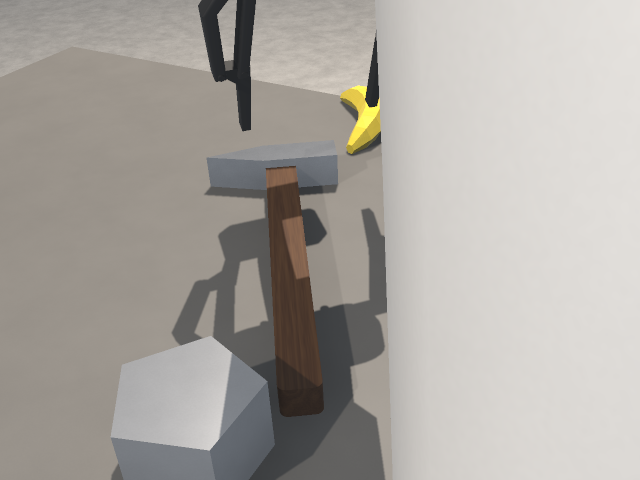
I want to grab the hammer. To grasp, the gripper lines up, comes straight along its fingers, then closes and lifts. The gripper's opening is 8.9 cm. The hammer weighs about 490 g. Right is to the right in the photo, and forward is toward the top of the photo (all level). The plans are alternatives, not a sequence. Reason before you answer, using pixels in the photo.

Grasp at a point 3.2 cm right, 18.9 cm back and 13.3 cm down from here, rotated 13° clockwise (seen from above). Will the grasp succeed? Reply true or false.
Open fingertips: (296, 454) and (442, 437)
Their height above the table: -6.2 cm
Way in: a finger hits the hammer at (291, 389).
Answer: false

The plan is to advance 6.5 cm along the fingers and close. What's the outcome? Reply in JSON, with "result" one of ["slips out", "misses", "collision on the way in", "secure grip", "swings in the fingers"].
Open fingertips: (250, 186) and (357, 164)
Their height above the table: 0.9 cm
Way in: clear.
The fingers overlap it by 1.8 cm from their tips.
Width at the pads: 6.0 cm
Once gripped, the pads press on it about 15° from head-on.
Weight: about 490 g
Center of mass: (285, 177)
The pads can hold that.
Answer: {"result": "secure grip"}

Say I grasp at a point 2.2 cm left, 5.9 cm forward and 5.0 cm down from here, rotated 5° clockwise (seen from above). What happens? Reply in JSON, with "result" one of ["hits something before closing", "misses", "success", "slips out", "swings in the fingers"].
Open fingertips: (233, 150) and (339, 134)
Their height above the table: 2.0 cm
Way in: clear.
Between the pads: nothing. They close 0.5 cm to the side of it.
Answer: {"result": "misses"}

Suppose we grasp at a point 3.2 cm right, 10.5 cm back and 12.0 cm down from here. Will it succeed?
Open fingertips: (302, 352) and (422, 320)
Their height above the table: -4.9 cm
Way in: a finger hits the hammer at (301, 301).
Answer: No.

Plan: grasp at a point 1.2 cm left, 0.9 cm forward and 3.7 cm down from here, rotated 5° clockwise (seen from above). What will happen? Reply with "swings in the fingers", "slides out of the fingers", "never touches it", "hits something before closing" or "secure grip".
Open fingertips: (238, 163) and (352, 145)
Their height above the table: 3.4 cm
Way in: clear.
Between the pads: nothing. They close 0.9 cm short of it.
Answer: never touches it

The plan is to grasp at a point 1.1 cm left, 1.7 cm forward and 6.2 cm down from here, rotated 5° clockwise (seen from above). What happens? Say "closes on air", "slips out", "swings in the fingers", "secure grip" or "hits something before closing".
Open fingertips: (244, 187) and (354, 169)
Their height above the table: 0.9 cm
Way in: clear.
The fingers overlap it by 1.7 cm from their tips.
Width at the pads: 5.8 cm
Once gripped, the pads press on it about 10° from head-on.
Weight: about 490 g
Center of mass: (285, 177)
The pads can hold that.
Answer: secure grip
